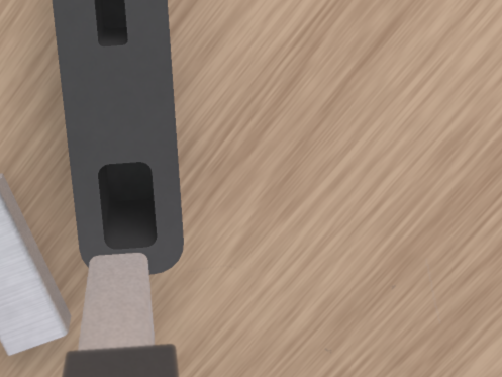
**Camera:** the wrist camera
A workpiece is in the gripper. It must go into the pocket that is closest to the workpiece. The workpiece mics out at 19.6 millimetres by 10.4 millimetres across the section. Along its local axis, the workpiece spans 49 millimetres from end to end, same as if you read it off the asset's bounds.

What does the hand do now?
It's lined up and straight, so slide it straight in.
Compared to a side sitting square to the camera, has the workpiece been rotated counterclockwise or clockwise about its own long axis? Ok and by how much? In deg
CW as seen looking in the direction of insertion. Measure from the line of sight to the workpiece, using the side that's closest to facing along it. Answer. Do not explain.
Counterclockwise, 6.3°
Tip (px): (122, 303)
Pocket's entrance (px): (127, 206)
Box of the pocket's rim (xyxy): [98, 161, 156, 249]
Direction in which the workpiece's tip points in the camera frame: [0.00, -0.22, 0.97]
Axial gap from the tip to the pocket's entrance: 39.1 mm
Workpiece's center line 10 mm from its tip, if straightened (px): (121, 339)
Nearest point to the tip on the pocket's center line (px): (124, 299)
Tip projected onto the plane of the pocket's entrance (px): (126, 209)
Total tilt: 0.3°
